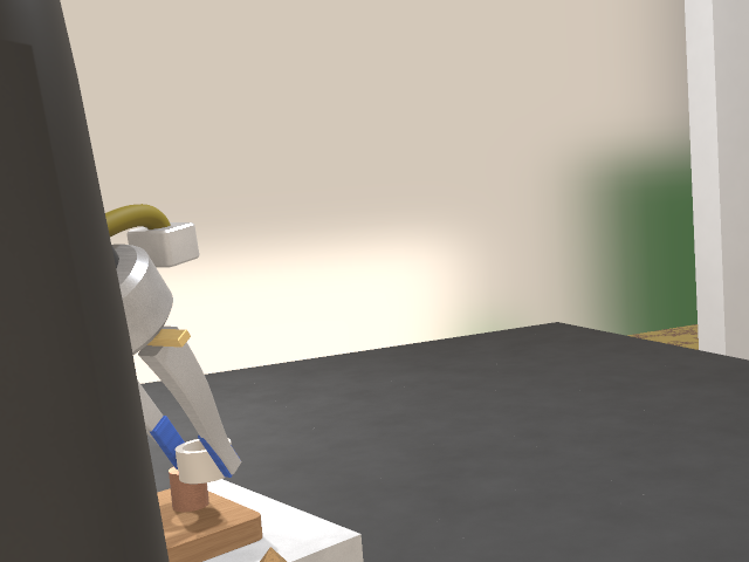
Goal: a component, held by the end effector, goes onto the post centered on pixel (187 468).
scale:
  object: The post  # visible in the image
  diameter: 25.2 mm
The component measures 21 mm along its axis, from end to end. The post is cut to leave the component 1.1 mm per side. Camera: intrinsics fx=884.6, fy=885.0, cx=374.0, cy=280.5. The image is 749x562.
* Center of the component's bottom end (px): (207, 474)
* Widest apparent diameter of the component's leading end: 56 px
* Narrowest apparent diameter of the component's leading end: 16 px
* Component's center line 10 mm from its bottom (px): (205, 460)
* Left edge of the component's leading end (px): (179, 479)
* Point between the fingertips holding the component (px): (208, 465)
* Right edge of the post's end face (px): (205, 465)
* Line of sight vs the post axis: 73°
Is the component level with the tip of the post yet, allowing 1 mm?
Yes
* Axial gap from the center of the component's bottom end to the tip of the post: 1 mm
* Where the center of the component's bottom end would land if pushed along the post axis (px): (207, 475)
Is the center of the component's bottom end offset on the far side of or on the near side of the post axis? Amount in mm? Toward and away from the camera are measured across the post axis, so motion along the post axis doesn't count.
Hard to tell from this view: probably between 29 mm to the near side and 17 mm to the near side. A closer look or another angle would help.
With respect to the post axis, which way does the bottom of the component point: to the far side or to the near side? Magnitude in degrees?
Near side, 1°
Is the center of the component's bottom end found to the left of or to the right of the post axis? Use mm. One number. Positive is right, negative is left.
13
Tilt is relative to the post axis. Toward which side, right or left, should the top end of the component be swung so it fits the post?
right
